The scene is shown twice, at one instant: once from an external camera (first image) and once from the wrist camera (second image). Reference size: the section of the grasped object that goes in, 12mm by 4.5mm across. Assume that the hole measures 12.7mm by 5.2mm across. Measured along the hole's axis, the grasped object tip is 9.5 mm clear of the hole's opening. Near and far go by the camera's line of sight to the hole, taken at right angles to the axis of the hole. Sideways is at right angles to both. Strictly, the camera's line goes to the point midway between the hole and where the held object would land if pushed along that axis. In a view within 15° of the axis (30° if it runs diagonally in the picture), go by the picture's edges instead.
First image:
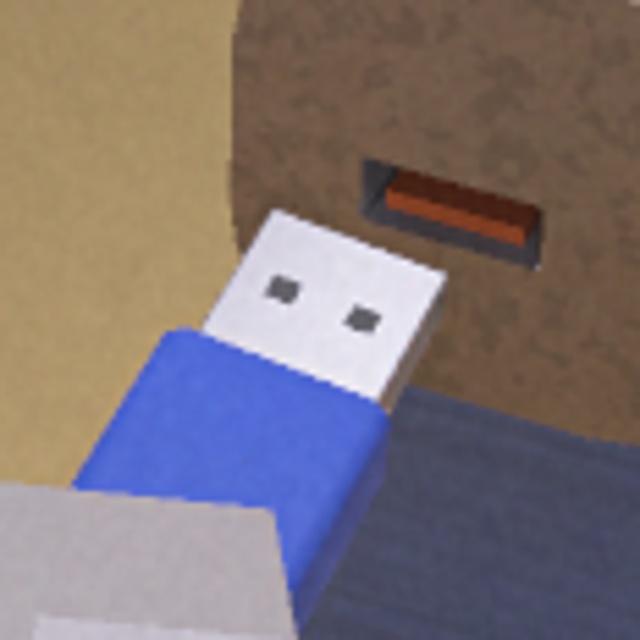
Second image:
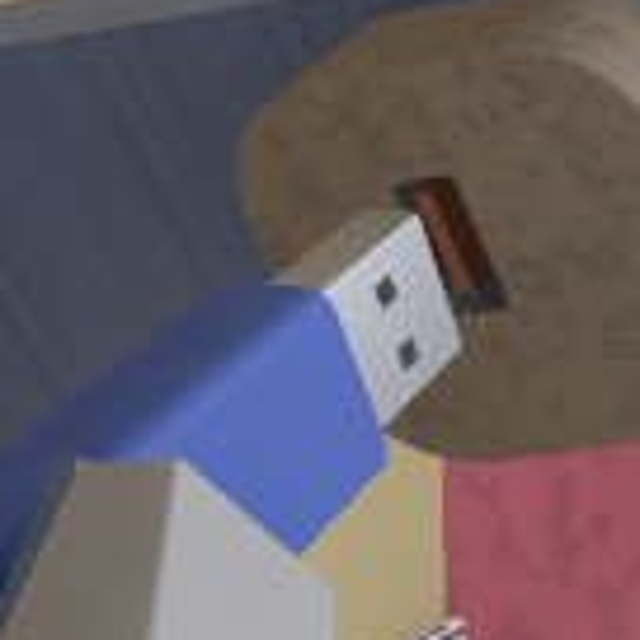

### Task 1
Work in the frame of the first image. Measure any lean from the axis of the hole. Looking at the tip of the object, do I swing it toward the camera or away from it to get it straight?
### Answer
Away
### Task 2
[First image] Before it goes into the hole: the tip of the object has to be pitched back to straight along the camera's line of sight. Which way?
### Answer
Away from the lens
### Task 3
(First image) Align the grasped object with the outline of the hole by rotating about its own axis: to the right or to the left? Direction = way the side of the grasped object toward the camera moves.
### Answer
left
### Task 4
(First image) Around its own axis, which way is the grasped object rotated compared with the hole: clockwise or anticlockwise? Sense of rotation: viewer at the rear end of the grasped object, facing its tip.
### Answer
clockwise
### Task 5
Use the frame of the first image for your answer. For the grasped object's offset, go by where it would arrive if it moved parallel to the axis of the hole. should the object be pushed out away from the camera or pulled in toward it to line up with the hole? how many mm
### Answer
pushed out away from the camera, 0.8 mm
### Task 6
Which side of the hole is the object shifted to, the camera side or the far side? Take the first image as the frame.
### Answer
The camera side, 0.8 mm.
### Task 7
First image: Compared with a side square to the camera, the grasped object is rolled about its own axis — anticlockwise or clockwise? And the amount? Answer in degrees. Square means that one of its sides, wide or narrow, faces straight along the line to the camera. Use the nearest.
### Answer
anticlockwise, 14.3 degrees
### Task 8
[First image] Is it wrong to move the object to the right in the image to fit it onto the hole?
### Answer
No
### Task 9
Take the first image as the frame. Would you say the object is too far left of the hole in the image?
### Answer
Yes
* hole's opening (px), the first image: (450, 213)
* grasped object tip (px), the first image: (358, 262)
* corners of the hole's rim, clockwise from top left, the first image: (361, 155), (544, 208), (539, 271), (359, 219)
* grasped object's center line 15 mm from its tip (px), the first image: (256, 438)
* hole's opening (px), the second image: (452, 248)
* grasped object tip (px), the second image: (415, 279)
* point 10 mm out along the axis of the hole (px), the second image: (400, 313)
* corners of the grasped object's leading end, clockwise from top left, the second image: (363, 206), (419, 210), (465, 347), (412, 343)
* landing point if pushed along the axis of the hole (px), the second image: (464, 219)
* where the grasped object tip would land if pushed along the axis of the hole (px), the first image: (418, 179)
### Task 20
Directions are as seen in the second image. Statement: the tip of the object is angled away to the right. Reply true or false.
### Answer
true
